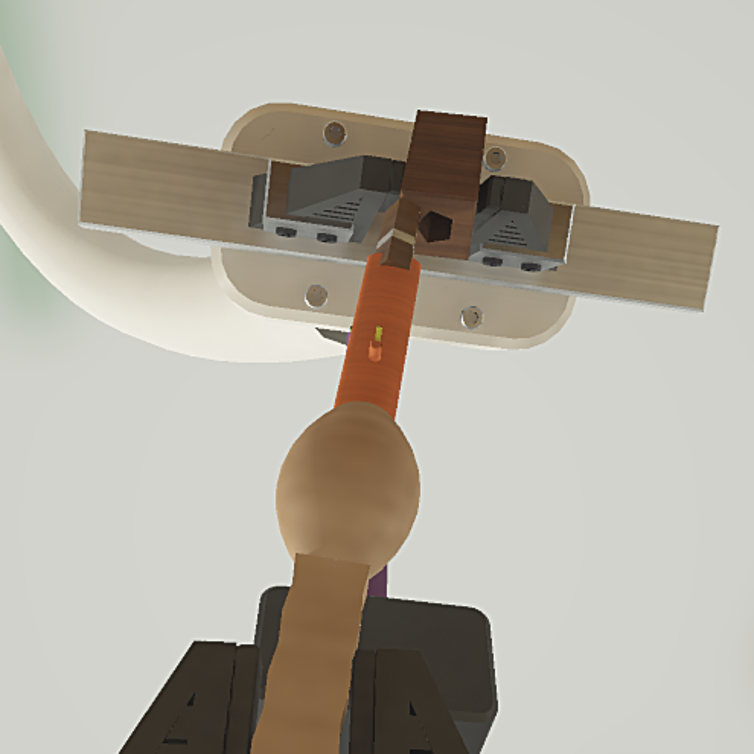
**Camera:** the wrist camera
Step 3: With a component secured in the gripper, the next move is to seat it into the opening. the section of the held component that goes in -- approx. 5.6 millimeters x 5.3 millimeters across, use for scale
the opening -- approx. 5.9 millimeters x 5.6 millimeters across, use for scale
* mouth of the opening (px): [435, 227]
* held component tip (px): [404, 213]
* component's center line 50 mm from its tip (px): [354, 462]
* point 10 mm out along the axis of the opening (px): [428, 268]
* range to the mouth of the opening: 14.7 cm
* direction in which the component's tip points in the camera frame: [0.15, -0.80, 0.58]
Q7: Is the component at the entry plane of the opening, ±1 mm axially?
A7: yes
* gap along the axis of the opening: 0 mm
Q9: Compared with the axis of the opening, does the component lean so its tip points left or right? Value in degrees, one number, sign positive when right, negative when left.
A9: 0
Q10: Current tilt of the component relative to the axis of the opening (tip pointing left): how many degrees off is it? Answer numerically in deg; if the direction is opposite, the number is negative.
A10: 0
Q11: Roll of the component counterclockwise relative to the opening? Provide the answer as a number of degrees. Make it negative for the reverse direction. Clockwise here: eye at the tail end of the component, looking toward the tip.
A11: -2
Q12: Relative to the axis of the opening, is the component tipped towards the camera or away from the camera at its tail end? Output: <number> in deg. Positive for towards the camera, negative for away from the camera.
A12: 0
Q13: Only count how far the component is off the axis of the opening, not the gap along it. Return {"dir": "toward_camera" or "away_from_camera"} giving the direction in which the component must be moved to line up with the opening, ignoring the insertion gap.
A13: {"dir": "away_from_camera"}
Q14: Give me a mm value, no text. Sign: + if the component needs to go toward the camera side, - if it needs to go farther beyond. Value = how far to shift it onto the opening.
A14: -2
